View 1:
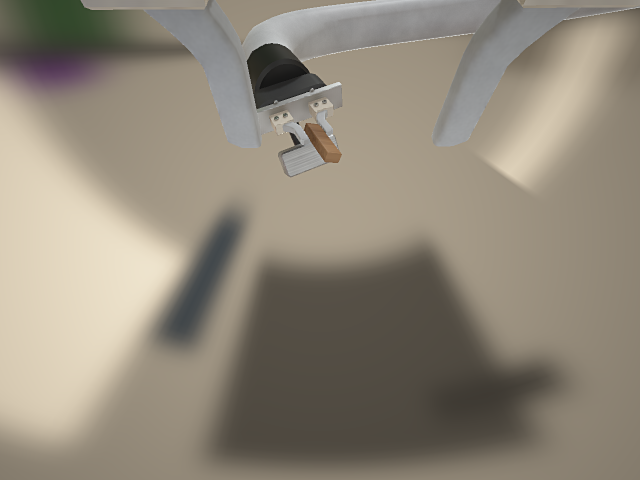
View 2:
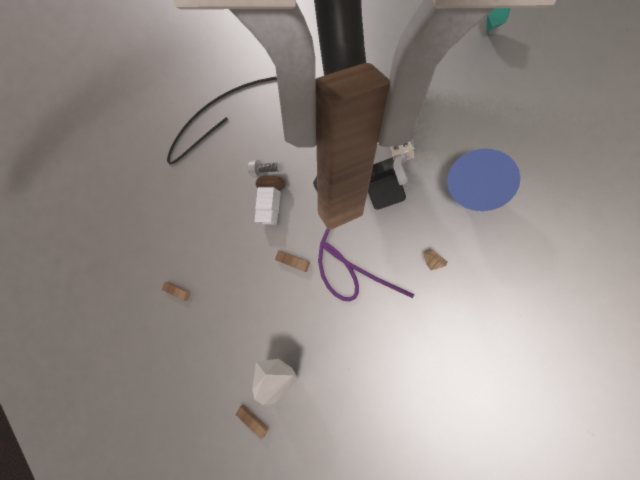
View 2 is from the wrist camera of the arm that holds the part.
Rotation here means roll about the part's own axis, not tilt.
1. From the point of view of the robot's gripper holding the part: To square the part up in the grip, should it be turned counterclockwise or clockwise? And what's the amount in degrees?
27° clockwise

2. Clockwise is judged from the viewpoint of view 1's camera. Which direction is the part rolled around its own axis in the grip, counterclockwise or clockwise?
clockwise

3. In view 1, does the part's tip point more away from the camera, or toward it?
toward
